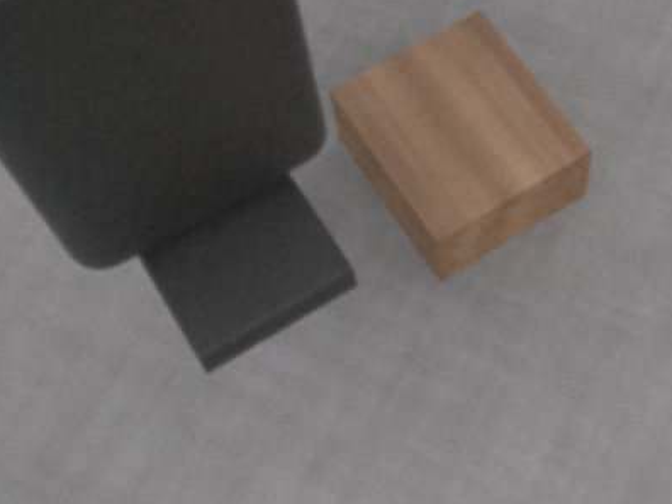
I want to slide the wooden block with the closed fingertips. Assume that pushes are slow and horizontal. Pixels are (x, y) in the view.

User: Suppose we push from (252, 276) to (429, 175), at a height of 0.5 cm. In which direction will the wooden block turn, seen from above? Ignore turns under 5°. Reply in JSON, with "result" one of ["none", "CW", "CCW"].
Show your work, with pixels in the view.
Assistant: In the view, it goes mostly right.
The center of mass is at (460, 144). Projected to the push's height, it's at (460, 157).
The push's line passes through the center of mass.
Pushing right, through the center of mass, slides it with almost no turn.
Answer: {"result": "none"}
